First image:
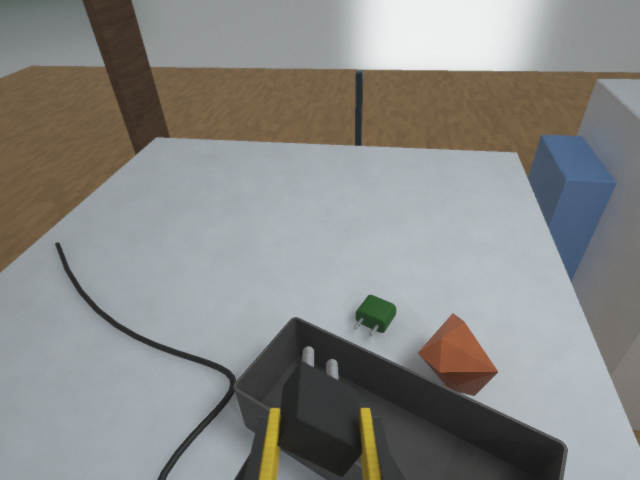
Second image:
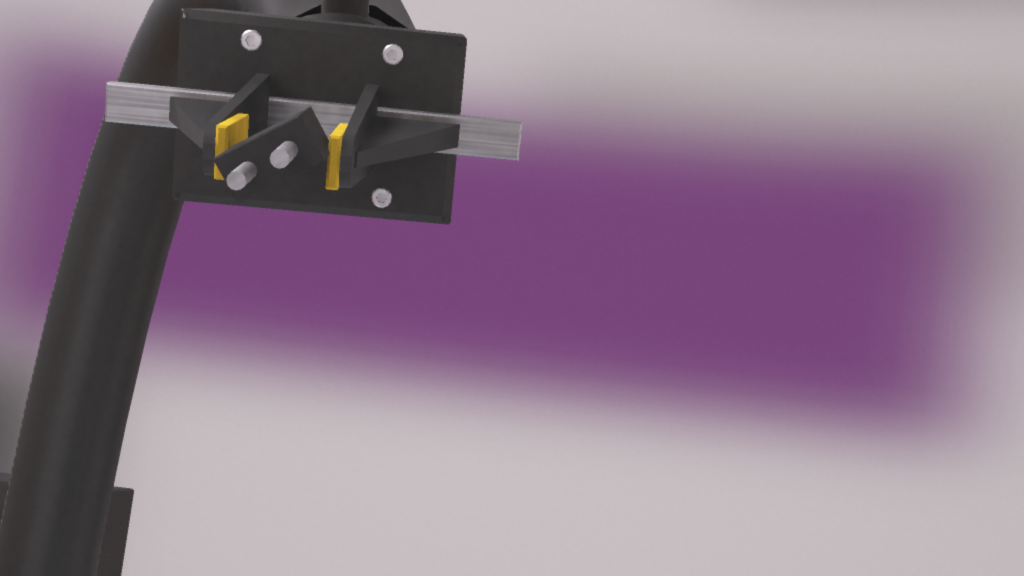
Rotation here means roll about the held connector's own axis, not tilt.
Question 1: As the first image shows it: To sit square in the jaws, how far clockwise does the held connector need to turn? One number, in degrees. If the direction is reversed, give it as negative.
-32
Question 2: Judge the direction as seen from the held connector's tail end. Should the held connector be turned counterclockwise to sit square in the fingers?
Yes
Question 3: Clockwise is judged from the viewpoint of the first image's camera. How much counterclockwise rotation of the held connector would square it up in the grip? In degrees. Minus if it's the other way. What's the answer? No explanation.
+32
